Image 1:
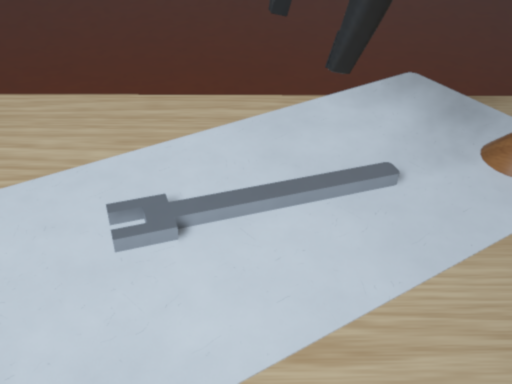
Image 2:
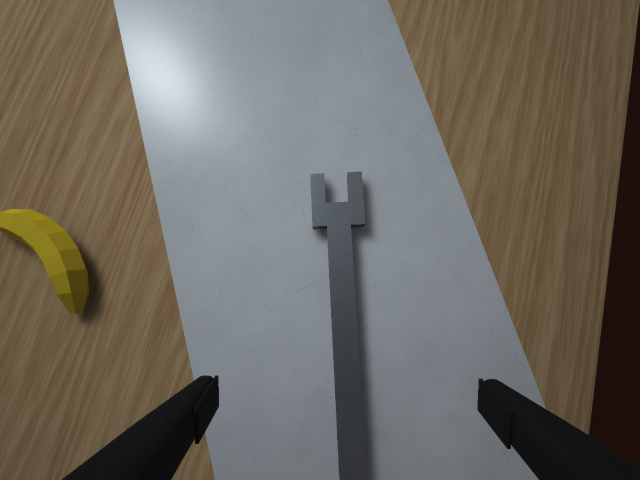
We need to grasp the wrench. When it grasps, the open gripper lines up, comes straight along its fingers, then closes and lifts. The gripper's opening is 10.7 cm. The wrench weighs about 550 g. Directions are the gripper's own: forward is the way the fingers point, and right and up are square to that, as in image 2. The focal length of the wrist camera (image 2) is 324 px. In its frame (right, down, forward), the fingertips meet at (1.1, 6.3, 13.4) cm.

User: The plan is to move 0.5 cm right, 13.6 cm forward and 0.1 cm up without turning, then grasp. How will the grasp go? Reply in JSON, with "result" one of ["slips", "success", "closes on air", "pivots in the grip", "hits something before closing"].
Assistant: {"result": "success"}

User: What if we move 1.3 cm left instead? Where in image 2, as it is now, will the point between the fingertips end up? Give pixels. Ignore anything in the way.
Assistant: (316, 391)

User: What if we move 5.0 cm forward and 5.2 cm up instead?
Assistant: (342, 253)
